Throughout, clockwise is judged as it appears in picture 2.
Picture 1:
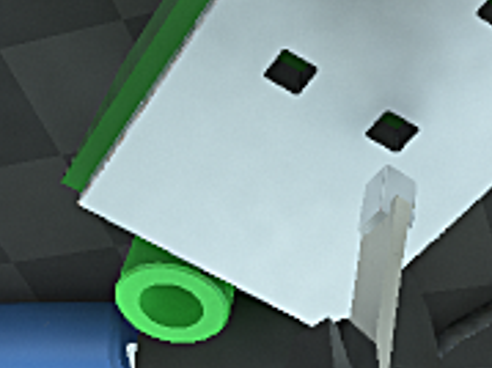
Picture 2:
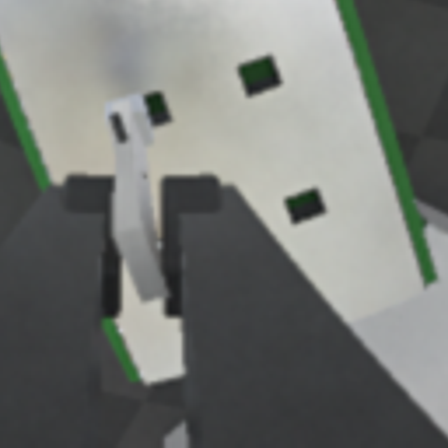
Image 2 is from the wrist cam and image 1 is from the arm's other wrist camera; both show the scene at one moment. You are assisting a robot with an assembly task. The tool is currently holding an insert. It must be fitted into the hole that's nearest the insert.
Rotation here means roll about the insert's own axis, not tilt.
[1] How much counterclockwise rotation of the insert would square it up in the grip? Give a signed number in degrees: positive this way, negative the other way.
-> -17
